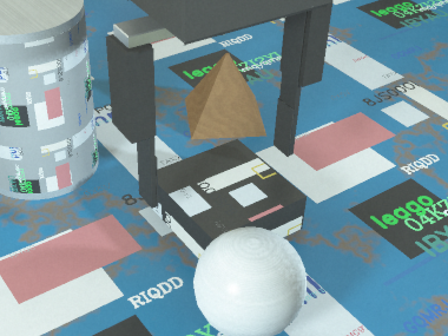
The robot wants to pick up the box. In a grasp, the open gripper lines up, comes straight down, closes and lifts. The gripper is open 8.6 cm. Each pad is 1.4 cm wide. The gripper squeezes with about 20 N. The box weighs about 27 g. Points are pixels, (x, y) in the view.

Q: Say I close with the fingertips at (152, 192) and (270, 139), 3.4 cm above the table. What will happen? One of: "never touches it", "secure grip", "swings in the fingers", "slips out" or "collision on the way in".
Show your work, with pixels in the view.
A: Way in: clear.
Between the pads: nothing. They close 0.9 cm short of it.
Answer: never touches it
